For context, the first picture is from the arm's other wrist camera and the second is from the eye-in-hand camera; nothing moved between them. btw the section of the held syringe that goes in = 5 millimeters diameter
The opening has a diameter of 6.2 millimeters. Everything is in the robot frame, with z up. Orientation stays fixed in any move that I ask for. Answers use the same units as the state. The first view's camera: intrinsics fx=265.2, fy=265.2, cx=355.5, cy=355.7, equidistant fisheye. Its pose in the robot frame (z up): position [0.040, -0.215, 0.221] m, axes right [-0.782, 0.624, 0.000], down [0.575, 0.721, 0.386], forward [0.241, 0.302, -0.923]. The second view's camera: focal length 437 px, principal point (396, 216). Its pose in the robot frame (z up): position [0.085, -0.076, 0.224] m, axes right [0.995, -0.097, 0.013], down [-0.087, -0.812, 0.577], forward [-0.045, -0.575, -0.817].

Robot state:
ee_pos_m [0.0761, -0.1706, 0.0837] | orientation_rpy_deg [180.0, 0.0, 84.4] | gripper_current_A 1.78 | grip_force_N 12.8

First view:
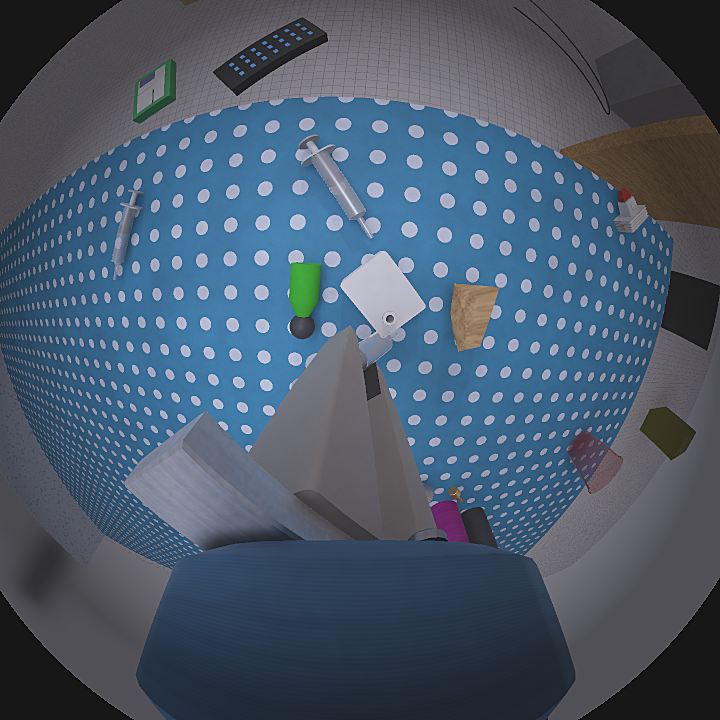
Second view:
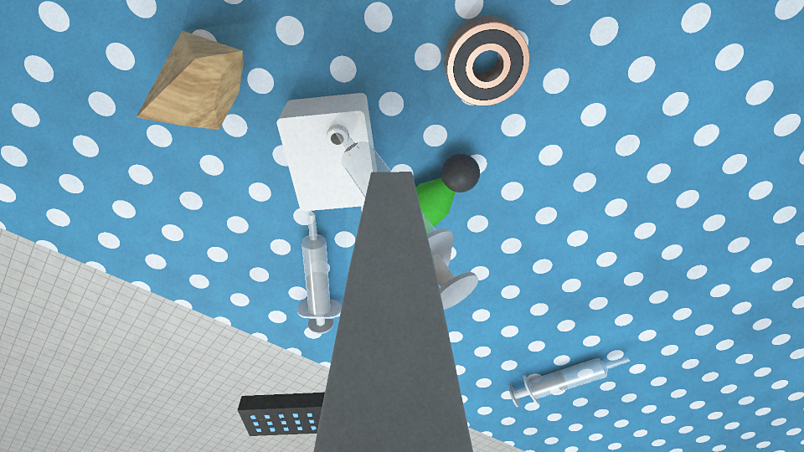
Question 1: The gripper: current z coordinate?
0.0837 m
